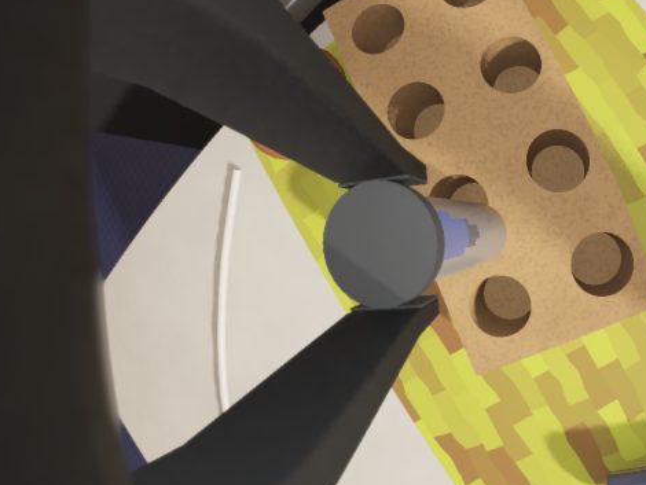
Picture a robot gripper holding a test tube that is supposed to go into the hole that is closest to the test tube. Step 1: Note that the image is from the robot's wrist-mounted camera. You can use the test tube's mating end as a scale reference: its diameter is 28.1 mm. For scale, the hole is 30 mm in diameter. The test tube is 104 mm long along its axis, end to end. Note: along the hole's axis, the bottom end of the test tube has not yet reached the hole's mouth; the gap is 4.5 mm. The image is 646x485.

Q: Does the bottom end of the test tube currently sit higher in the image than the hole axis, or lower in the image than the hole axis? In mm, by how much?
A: Lower, 13.3 mm

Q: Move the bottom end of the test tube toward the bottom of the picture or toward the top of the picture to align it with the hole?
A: Up

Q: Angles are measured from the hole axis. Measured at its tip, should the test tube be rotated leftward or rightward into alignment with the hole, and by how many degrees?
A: Leftward, 5°
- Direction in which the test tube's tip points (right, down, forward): [0.36, -0.08, 0.93]

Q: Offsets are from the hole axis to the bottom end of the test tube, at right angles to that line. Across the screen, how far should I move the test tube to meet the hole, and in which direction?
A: 10.6 mm to the left

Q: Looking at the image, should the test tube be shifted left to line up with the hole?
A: Yes
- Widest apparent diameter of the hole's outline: 62 px
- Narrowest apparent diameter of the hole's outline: 61 px
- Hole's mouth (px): (457, 205)
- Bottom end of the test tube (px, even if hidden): (477, 233)
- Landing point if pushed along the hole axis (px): (479, 233)

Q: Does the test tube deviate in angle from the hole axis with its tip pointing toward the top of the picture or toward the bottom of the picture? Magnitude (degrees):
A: Up, 1°

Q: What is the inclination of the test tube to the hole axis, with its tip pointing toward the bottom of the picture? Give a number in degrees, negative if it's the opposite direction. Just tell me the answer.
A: -1
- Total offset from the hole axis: 17.0 mm
